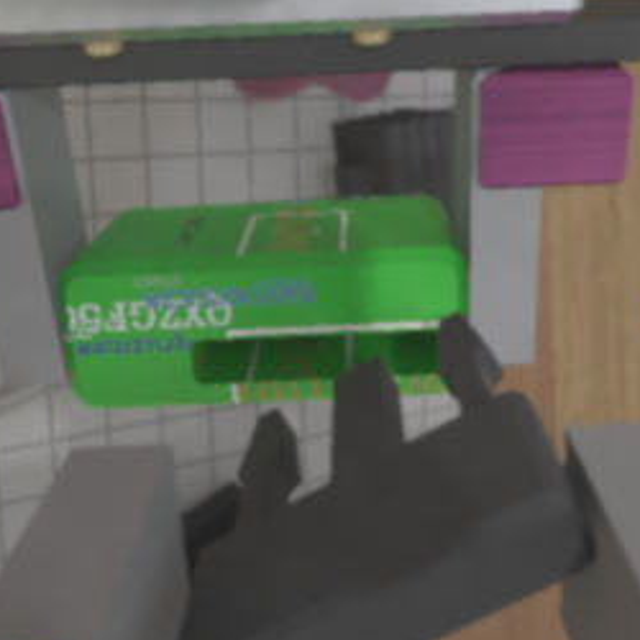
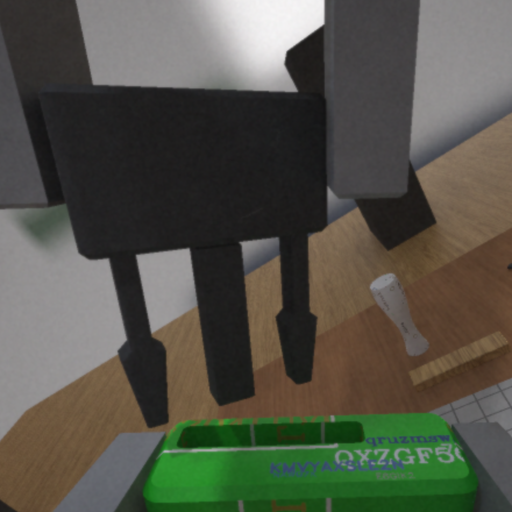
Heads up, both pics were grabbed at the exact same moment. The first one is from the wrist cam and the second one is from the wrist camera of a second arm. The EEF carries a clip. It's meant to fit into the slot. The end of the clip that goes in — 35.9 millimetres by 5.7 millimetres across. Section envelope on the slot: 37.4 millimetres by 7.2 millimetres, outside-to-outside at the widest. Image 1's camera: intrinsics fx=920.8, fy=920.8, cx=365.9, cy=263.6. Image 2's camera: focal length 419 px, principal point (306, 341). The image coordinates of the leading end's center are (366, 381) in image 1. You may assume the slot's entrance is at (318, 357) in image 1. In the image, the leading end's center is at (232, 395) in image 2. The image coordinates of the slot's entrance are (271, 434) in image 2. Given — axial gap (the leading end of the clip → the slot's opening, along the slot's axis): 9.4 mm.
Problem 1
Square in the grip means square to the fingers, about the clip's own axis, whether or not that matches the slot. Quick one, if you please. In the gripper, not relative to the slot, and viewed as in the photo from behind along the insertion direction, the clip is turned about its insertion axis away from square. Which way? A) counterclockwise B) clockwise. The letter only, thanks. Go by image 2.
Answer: A
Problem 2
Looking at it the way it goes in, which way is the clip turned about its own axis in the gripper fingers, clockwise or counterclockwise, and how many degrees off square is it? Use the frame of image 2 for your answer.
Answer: 27° counterclockwise
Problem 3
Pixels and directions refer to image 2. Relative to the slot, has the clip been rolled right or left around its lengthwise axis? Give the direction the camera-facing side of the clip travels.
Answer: Right
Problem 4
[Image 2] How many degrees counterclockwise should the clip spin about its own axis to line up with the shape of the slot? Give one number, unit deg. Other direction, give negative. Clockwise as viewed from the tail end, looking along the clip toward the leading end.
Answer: -27
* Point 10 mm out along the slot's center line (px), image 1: (315, 386)
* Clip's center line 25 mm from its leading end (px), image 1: (370, 474)
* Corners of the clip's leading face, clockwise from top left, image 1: (255, 418), (459, 308), (479, 342), (277, 449)
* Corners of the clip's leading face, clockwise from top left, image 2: (142, 412), (300, 369), (312, 380), (148, 429)
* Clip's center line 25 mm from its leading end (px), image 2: (217, 269)
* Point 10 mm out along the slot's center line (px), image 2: (268, 391)
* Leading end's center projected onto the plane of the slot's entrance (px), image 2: (237, 435)
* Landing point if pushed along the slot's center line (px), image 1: (365, 354)
